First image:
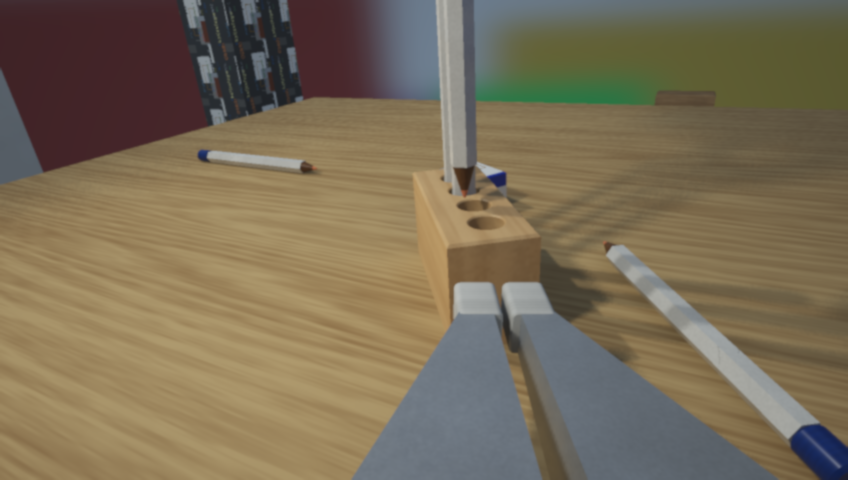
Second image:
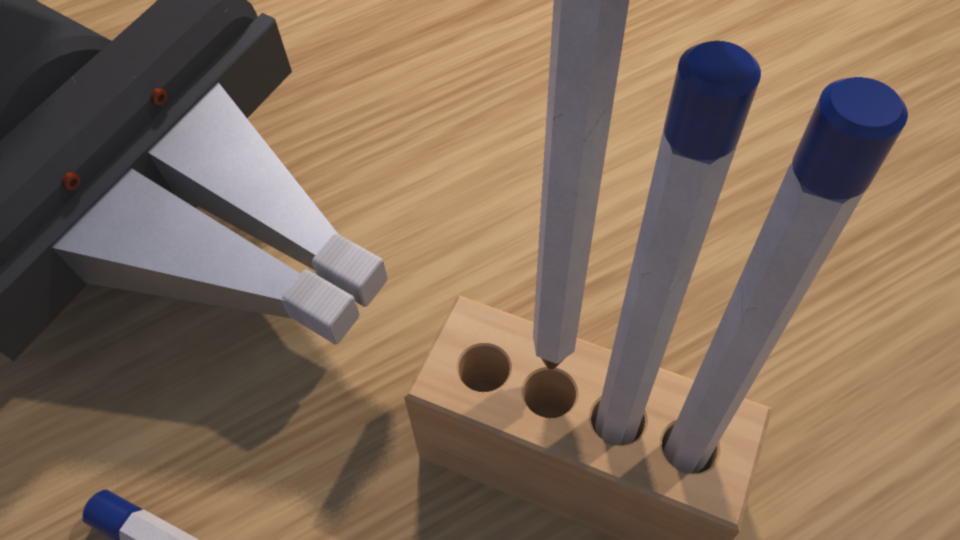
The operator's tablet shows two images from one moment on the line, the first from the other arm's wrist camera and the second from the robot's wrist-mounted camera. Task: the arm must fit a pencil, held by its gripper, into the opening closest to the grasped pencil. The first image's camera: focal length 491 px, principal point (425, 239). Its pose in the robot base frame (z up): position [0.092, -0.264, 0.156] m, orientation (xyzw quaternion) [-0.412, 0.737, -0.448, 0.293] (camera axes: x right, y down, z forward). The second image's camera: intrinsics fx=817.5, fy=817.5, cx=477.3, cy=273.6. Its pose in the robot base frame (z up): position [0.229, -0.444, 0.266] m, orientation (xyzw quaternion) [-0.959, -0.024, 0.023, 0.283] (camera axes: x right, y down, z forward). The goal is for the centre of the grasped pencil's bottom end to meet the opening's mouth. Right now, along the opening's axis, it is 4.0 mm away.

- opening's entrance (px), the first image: (474, 204)
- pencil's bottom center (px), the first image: (464, 197)
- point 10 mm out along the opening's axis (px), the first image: (473, 179)
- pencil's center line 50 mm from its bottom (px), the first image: (460, 53)
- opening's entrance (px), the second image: (549, 392)
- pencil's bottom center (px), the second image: (550, 369)
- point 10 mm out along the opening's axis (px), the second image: (551, 374)
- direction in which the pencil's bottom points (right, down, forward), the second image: [0.03, 0.54, 0.84]
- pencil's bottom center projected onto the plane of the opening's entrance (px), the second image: (550, 376)
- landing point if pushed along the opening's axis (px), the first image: (464, 207)

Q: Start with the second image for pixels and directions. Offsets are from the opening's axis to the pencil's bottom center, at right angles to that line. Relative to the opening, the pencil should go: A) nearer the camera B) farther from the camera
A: A

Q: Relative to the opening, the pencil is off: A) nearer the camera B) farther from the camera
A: B
